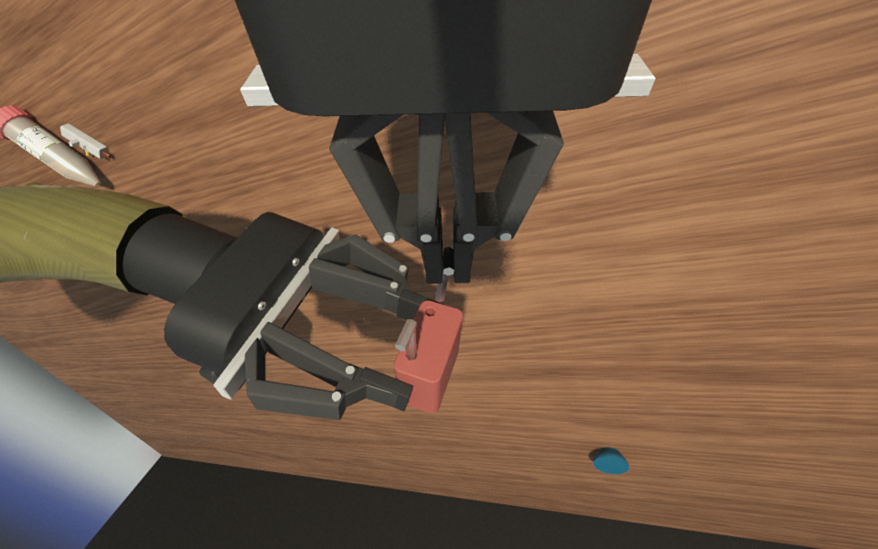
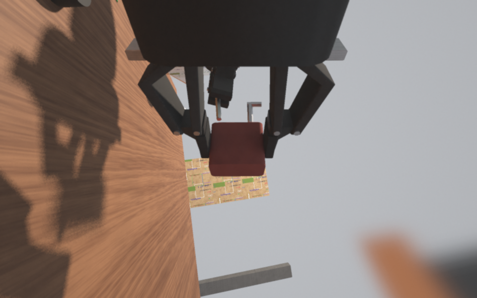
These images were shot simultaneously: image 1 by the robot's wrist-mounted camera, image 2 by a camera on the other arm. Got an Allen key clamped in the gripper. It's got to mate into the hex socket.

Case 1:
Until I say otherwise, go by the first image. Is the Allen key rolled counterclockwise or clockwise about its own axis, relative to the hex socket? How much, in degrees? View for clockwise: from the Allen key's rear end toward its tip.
Hard to tell from this view: probably between 7° clockwise and 23° counterclockwise. A closer look or another angle would help.

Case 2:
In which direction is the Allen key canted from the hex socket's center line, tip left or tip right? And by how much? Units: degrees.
Left, 6°

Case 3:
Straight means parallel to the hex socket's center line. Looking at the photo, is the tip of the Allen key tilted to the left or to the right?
To the left.

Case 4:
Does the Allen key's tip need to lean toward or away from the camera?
It needs to lean away from the camera.

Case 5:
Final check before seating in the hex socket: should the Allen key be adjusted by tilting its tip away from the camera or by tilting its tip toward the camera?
It should be adjusted by tilting its tip 4° away from the camera.
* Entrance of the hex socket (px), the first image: (430, 311)
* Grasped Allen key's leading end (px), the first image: (439, 298)
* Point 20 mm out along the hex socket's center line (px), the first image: (430, 290)
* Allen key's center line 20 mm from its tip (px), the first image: (444, 274)
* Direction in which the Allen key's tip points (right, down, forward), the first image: [-0.13, 0.69, 0.71]
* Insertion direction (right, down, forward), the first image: [-0.02, 0.64, 0.77]
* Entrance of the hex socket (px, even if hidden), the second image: (220, 126)
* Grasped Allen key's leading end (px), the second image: (219, 119)
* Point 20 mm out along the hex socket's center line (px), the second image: (220, 110)
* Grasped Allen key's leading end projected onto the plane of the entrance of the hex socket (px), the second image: (218, 129)
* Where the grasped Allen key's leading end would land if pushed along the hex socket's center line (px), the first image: (438, 311)
